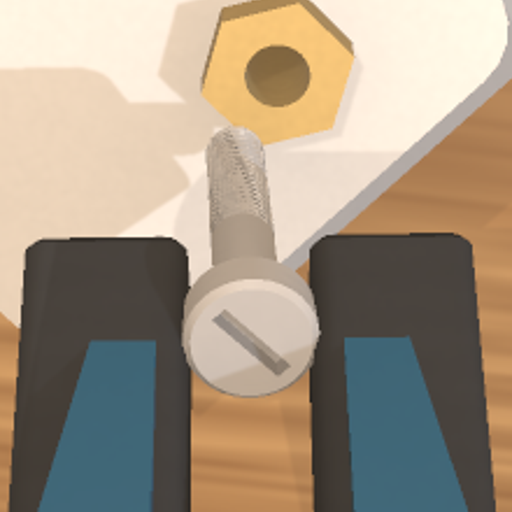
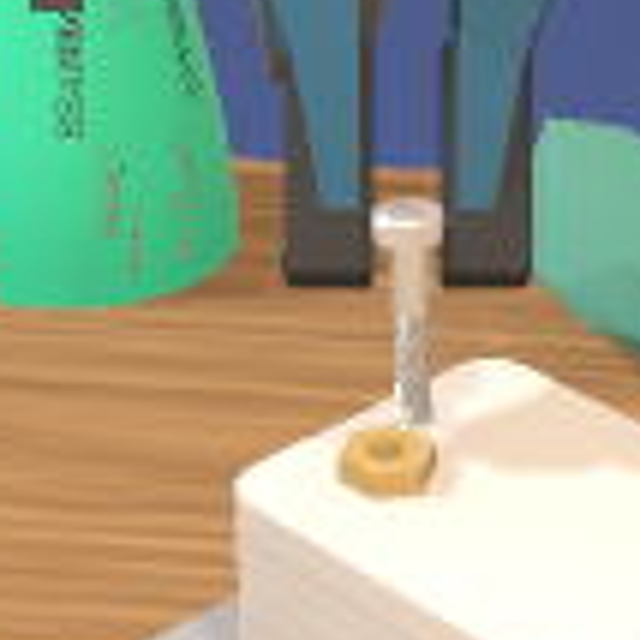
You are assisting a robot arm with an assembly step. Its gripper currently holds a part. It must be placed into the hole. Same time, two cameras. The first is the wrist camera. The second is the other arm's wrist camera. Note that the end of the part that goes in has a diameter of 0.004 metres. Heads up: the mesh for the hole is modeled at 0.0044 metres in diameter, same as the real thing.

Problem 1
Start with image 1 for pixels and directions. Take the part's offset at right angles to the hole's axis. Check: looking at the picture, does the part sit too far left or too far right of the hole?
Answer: Too far left

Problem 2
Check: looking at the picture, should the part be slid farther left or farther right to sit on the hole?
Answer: Farther right

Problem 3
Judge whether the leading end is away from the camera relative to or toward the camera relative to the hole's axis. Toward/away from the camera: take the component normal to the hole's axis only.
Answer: away

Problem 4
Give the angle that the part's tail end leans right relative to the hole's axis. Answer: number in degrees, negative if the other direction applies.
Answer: 2

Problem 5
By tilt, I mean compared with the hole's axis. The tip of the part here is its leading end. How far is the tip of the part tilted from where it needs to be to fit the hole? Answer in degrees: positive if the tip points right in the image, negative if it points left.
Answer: -2°

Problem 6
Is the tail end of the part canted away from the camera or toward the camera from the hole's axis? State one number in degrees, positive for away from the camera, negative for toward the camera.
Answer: 3

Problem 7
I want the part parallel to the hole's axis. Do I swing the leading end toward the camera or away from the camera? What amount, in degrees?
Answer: 3 degrees away
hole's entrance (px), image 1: [277, 76]
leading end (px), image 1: [234, 151]
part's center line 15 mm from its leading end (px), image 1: [244, 259]
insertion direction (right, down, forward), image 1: [-0.01, -0.32, 0.95]
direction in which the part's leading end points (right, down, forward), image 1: [-0.05, -0.37, 0.93]
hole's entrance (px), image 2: [387, 449]
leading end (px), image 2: [414, 421]
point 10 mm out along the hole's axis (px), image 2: [387, 366]
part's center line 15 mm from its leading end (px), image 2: [410, 293]
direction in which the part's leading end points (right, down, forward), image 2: [0.02, 0.90, 0.43]
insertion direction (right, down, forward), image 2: [-0.02, 0.88, 0.48]
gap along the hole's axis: 0.3 mm
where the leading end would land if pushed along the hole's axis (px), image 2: [414, 423]
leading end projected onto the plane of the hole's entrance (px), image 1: [234, 150]
